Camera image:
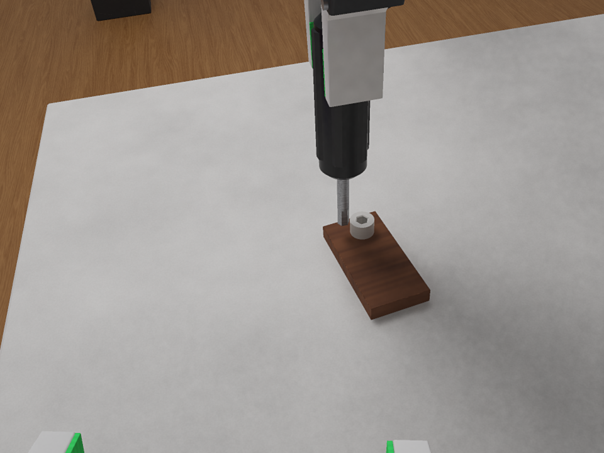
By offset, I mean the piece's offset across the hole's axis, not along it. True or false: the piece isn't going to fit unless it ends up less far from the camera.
False
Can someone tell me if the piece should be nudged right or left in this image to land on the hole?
It should be nudged right.
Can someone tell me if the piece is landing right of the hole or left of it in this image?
It's landing left of it.
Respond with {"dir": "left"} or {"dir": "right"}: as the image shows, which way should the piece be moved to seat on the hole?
{"dir": "right"}
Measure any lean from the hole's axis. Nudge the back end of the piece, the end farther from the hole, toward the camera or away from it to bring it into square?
Toward the camera
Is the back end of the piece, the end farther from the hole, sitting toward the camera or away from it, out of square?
Away from it
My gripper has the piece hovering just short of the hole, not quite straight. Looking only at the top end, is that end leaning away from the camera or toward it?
Away from the camera.
